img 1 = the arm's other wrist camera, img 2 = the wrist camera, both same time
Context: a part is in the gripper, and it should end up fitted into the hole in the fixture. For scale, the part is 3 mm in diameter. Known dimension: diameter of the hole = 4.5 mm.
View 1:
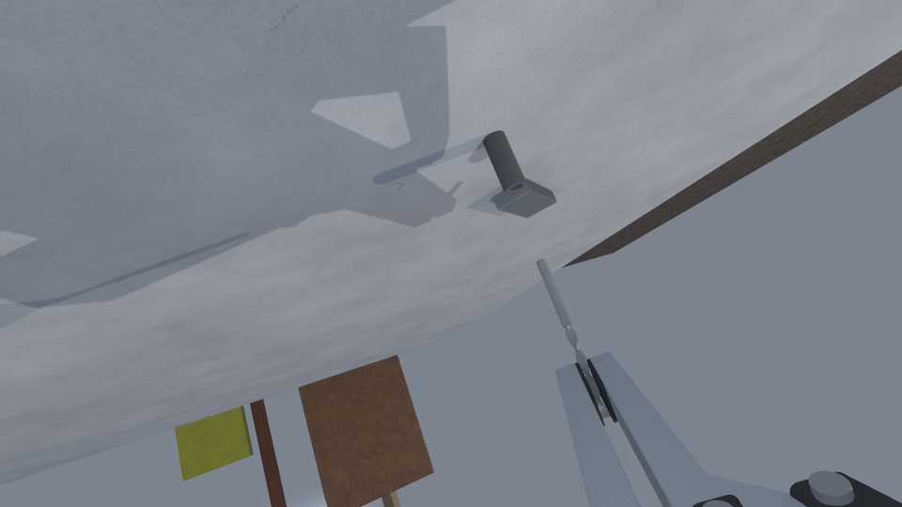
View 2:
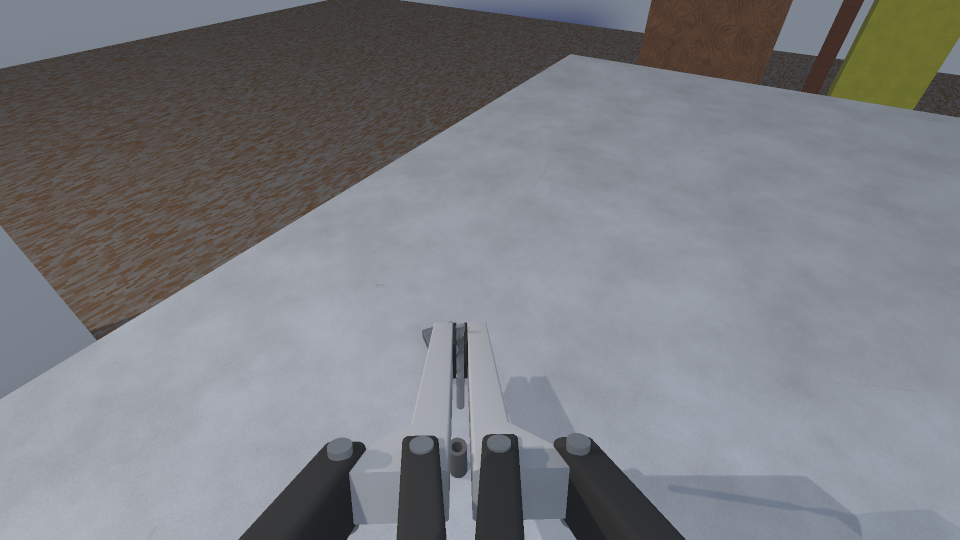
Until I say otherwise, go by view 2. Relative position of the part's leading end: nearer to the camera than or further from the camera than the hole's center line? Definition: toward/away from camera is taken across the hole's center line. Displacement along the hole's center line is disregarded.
Further

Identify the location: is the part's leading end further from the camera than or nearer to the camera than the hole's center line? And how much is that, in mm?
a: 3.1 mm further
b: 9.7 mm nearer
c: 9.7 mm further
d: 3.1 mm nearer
a

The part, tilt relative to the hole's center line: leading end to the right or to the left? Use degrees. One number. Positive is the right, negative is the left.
-1

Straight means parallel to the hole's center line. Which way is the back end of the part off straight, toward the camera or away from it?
Toward the camera, by 4°.

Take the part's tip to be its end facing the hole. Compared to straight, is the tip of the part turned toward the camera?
No

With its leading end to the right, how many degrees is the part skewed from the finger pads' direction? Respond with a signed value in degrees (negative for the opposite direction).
0
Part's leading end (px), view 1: (540, 260)
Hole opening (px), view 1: (515, 188)
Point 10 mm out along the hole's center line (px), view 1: (527, 215)
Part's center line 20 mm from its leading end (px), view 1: (564, 319)
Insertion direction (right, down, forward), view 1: [-0.34, -0.90, 0.27]
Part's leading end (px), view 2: (460, 406)
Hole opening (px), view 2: (457, 446)
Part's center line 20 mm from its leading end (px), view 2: (460, 377)
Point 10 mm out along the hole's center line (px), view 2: (456, 433)
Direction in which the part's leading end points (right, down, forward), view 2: [-0.03, 0.72, 0.70]
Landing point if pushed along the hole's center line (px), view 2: (461, 439)
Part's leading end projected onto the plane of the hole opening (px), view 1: (511, 193)
